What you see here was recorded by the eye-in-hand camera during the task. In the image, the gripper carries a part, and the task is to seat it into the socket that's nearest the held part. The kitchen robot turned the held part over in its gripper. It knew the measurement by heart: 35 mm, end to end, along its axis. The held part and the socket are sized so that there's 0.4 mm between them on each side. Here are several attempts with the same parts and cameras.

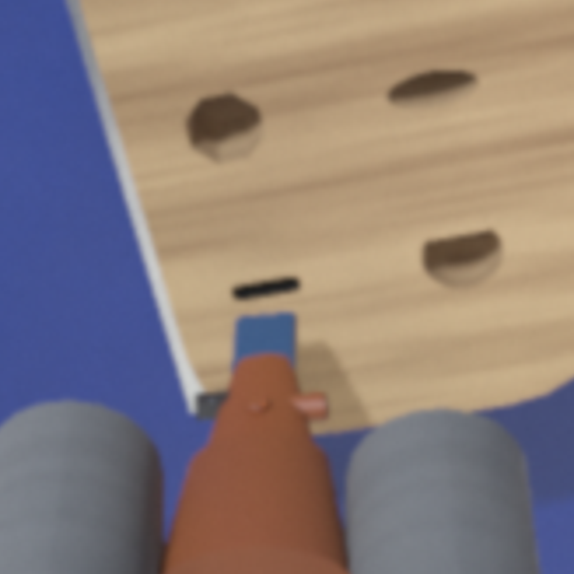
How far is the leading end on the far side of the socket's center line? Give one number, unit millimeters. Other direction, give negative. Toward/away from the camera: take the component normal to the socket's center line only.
0.2

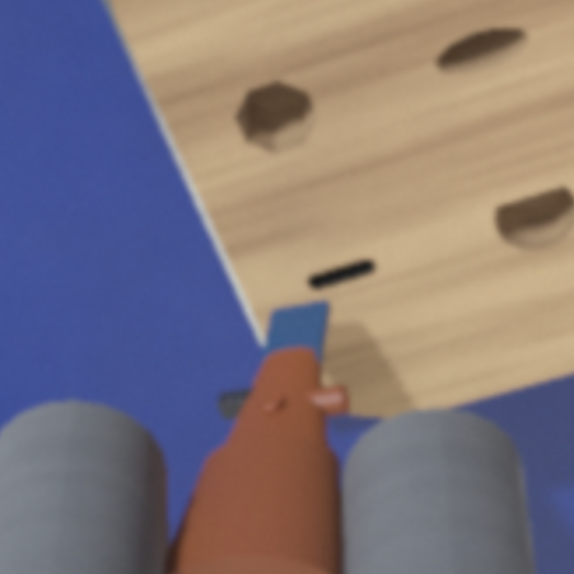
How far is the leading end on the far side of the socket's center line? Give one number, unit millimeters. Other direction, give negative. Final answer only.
1.3

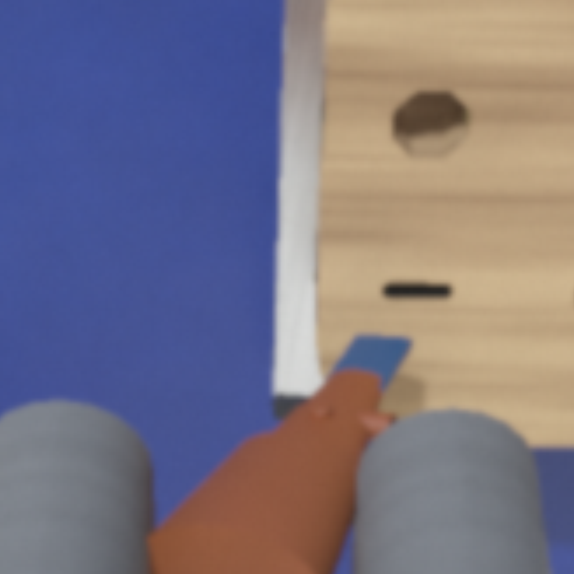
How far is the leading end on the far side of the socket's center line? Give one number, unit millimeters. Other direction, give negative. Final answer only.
1.7

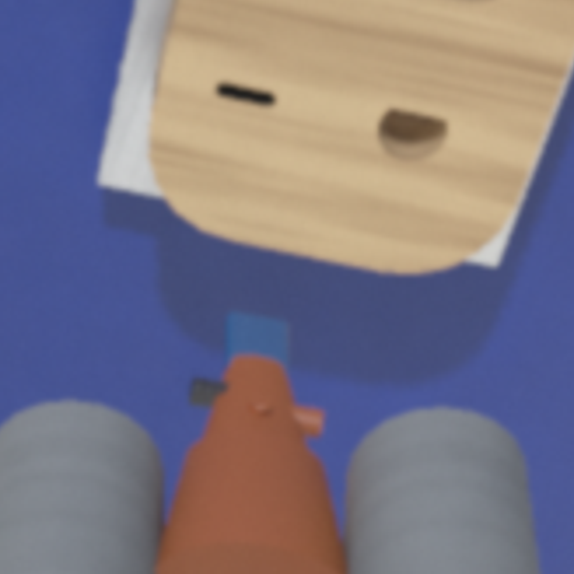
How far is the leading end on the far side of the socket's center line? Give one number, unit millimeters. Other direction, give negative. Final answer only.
0.5

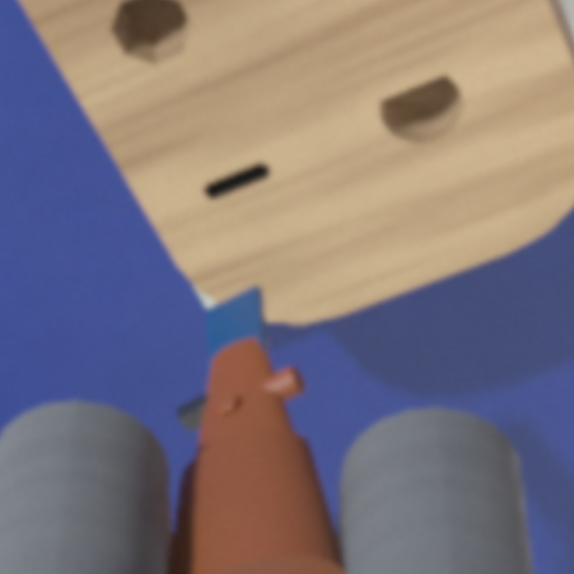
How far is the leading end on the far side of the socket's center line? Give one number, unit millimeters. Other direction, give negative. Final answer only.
5.4

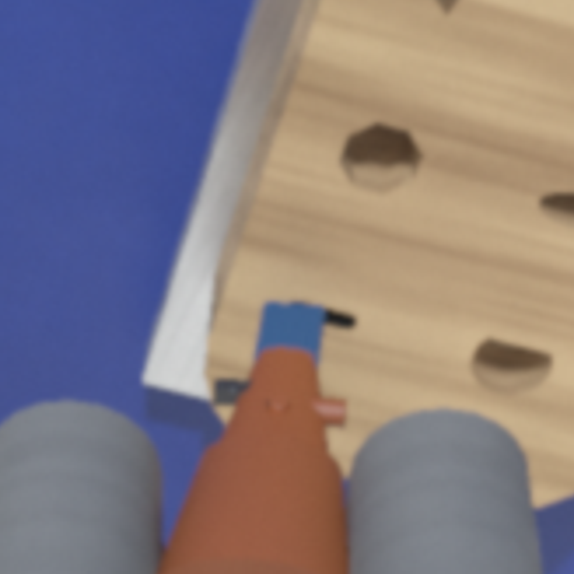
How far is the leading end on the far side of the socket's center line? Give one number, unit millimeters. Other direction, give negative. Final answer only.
-0.9

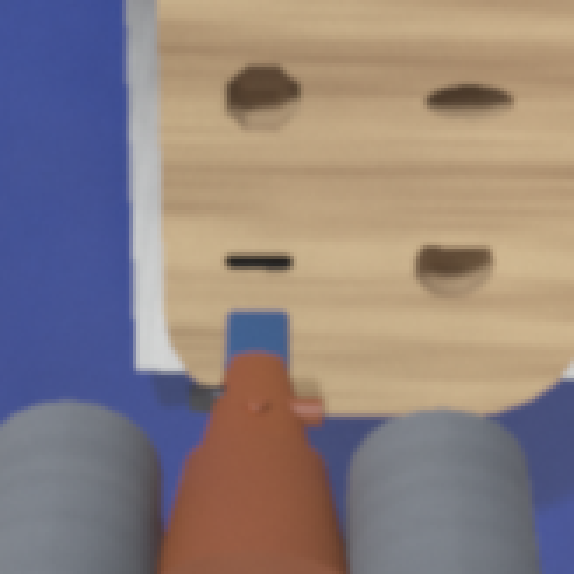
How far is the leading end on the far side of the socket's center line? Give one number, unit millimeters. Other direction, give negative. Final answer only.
0.0

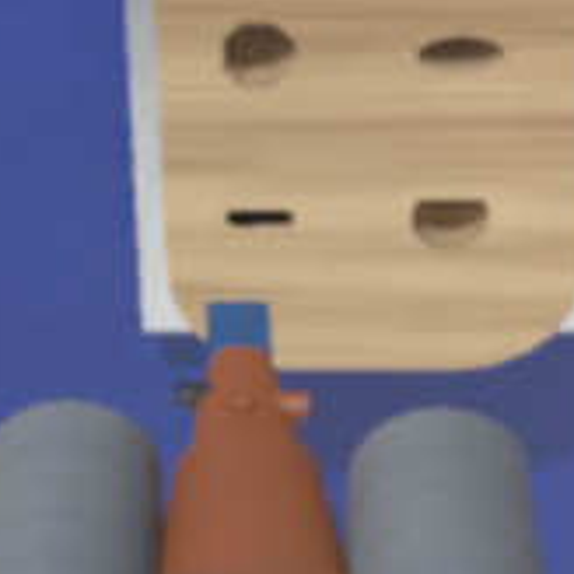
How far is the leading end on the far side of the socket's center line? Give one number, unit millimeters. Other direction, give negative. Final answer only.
-0.1
